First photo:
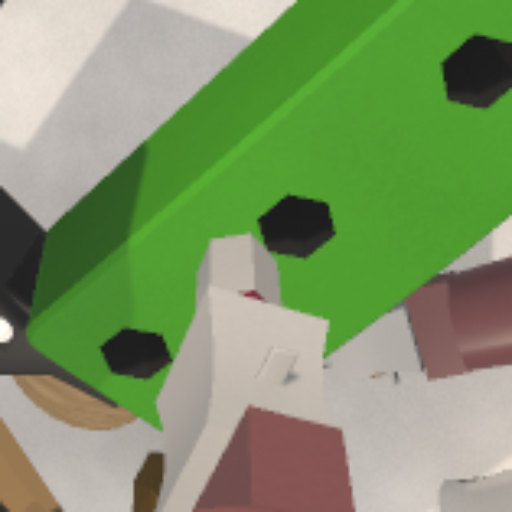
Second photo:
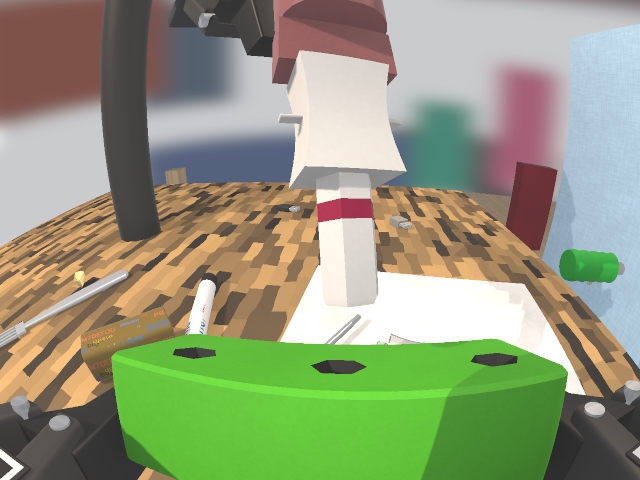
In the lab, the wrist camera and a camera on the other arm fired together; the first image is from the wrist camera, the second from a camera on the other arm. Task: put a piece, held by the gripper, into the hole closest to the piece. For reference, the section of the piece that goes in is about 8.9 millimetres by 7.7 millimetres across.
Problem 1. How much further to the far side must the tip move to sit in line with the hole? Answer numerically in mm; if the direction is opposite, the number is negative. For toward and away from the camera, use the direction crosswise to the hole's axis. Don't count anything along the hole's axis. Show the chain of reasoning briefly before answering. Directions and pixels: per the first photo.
The first photo: tip at (236, 262), hole at (296, 227)
The second photo: tip at (352, 302), hole at (338, 366)
Let g be the gap along the axis, d the offset away from the first photo's camera, and s the offset to the right in the first photo
s ≈ -7.5 mm
In the first photo it looks 2.7 mm out along the axis: 0.59 g + 0.81 d + 0.04 s = 2.7
In the second photo it looks 9.4 mm out along the axis: 0.96 g + 0.21 d + 0.19 s = 9.4
Solving: g = 12.4 mm, d = -5.4 mm
Answer: 5.4

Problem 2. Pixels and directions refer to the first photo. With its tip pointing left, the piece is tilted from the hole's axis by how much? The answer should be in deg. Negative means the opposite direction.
-1

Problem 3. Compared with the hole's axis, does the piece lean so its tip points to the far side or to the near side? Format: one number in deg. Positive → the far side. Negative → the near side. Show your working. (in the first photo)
If it were straight, the piece would be seen about 38° from end-on
It's seen about 32° from end-on
Its rear end leans 38 - 32 = 6° to the near side, so its tip points to the far side
Answer: 6
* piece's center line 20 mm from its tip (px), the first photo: (240, 373)
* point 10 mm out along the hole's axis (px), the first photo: (305, 276)
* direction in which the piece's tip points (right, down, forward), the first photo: [0.02, -0.33, 0.94]
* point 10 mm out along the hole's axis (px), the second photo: (339, 312)
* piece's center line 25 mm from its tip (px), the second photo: (340, 140)
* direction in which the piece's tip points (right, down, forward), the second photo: [0.06, 1.00, -0.06]
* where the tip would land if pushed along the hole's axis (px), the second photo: (350, 382)
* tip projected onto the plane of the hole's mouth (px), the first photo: (232, 200)
